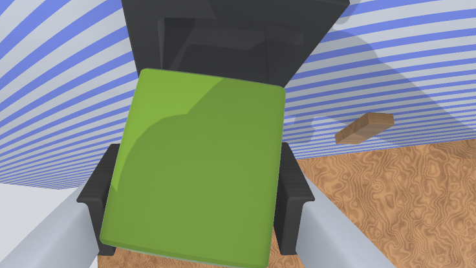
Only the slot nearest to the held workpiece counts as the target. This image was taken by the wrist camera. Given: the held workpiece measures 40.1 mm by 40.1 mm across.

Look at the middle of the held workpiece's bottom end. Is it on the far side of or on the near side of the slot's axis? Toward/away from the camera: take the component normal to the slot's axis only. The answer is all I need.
far side
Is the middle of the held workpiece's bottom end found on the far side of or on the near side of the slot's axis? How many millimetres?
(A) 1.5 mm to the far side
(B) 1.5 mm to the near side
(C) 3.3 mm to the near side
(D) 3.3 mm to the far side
D
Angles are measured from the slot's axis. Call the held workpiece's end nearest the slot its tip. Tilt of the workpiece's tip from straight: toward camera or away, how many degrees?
Away, 8°
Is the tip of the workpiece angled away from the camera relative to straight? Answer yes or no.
yes
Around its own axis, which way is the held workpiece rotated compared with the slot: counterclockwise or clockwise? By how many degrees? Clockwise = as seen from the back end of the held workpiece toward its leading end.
6 deg counterclockwise
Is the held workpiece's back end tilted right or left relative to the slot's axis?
left
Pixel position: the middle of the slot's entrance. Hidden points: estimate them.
[223, 55]
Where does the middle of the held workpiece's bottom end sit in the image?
[212, 108]
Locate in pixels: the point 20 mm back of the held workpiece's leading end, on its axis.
[201, 167]
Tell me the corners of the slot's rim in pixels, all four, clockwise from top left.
[157, 17], [304, 26], [268, 83], [162, 80]
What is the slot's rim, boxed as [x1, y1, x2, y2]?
[157, 17, 304, 83]
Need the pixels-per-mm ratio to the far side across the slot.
1.5
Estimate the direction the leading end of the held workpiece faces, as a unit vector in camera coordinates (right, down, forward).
[0.14, -0.95, 0.28]
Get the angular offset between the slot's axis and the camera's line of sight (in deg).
61
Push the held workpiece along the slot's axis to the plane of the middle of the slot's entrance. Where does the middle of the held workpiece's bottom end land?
[211, 60]
